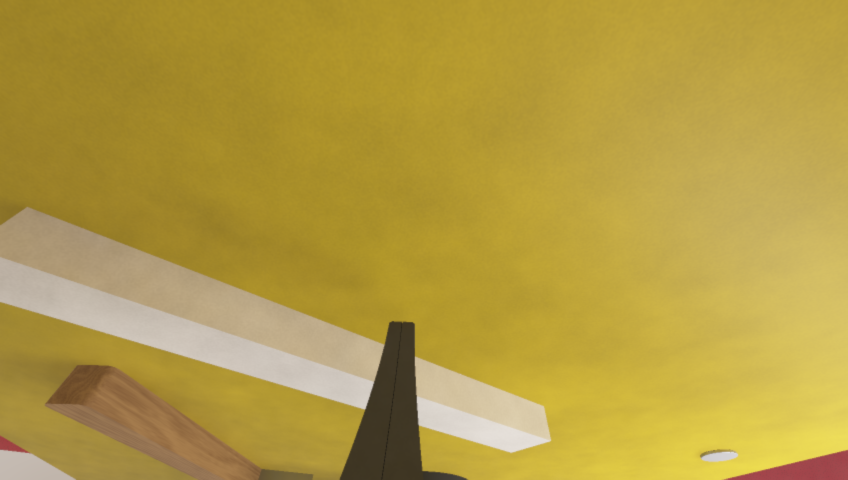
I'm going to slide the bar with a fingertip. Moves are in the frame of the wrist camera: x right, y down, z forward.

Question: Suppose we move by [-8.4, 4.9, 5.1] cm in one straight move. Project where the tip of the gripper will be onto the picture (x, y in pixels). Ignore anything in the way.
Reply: [247, 394]

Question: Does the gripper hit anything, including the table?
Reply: Yes
